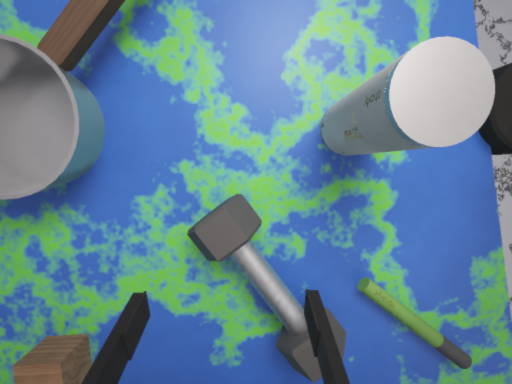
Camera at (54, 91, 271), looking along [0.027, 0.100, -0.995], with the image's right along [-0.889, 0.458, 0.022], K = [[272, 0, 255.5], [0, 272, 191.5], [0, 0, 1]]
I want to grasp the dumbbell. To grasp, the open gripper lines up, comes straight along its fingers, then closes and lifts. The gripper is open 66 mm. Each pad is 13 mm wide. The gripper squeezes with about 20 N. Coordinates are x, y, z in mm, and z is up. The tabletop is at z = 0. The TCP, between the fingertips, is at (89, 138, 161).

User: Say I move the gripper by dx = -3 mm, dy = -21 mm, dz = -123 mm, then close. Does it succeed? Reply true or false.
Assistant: false
